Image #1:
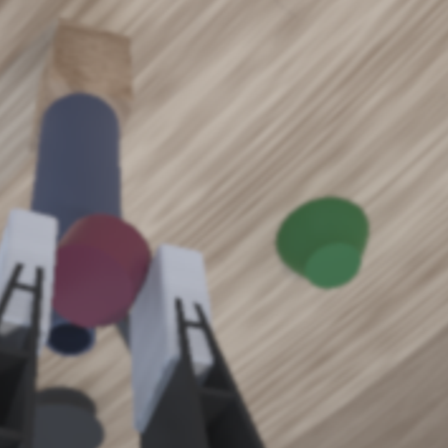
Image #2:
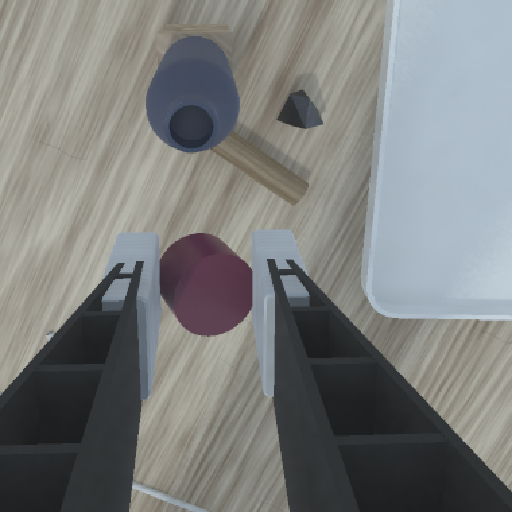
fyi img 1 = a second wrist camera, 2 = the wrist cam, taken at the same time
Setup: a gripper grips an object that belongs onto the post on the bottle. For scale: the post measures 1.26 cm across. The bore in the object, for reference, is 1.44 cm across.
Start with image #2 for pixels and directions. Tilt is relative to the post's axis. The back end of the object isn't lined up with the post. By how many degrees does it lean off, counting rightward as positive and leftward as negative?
+20°
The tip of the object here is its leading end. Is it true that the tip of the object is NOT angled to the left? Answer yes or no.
no
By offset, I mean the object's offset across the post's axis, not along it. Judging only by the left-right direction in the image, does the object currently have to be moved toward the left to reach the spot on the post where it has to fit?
Yes
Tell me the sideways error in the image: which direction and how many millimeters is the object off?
Right, 2.1 mm
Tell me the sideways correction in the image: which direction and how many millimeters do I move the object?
Left, 2.1 mm
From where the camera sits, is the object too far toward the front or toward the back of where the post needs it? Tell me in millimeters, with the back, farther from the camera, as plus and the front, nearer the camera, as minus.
+32.6 mm
